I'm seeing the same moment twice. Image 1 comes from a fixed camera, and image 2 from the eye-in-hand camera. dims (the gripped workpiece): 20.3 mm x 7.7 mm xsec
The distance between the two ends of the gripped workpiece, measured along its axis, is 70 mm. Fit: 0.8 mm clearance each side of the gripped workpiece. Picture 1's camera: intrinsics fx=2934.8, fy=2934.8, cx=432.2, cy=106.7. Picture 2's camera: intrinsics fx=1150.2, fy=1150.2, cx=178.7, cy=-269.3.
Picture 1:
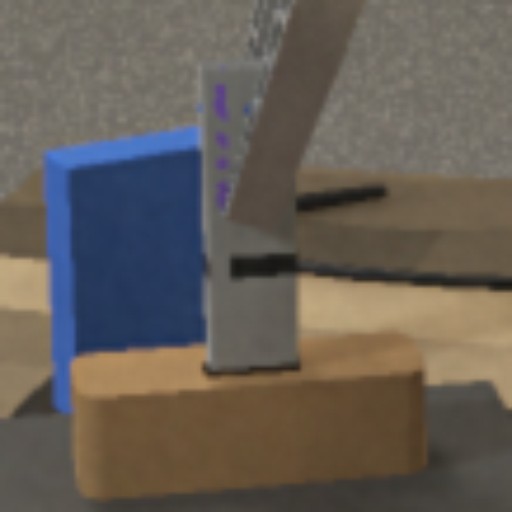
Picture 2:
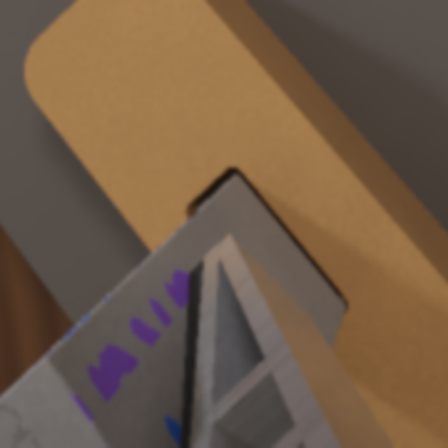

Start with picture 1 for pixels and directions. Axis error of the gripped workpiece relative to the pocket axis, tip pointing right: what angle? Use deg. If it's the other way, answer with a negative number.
0
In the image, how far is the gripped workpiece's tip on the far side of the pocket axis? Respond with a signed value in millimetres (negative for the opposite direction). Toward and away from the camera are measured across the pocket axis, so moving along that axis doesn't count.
0.5
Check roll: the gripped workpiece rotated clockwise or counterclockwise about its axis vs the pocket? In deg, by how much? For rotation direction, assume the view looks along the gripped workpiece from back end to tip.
0°
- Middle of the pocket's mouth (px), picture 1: (251, 366)
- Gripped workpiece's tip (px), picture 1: (253, 361)
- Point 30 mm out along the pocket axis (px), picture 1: (248, 241)
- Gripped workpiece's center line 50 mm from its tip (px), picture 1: (248, 150)
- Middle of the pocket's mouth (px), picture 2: (265, 257)
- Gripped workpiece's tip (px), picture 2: (268, 259)
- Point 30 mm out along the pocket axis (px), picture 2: (215, 332)
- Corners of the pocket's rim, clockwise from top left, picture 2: (181, 210), (234, 161), (353, 306), (297, 357)
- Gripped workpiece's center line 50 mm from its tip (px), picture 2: (171, 411)
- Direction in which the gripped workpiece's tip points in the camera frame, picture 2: [0.24, 0.19, 0.95]
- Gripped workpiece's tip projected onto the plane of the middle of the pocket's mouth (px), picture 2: (270, 257)
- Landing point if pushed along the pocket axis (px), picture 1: (253, 365)
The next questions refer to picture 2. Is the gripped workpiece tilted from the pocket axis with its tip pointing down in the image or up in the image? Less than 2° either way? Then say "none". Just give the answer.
none
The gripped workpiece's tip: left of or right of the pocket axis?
Right
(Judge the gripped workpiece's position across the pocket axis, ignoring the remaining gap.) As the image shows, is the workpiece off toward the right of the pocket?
Yes
